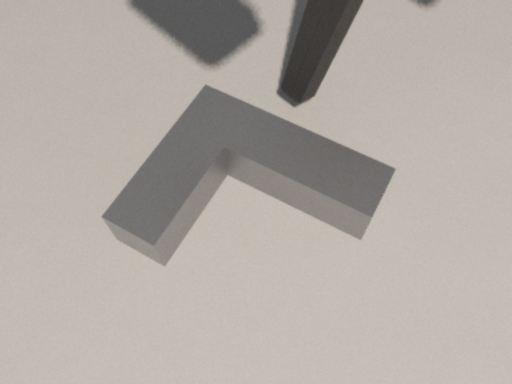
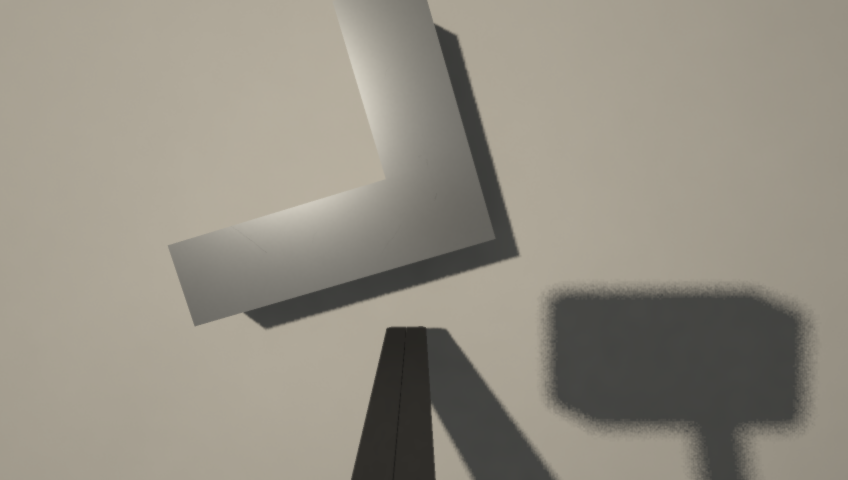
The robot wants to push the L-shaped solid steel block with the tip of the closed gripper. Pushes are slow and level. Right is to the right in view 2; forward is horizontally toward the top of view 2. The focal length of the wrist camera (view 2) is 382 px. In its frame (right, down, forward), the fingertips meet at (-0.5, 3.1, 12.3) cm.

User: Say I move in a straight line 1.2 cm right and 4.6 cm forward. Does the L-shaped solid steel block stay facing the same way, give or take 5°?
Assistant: No
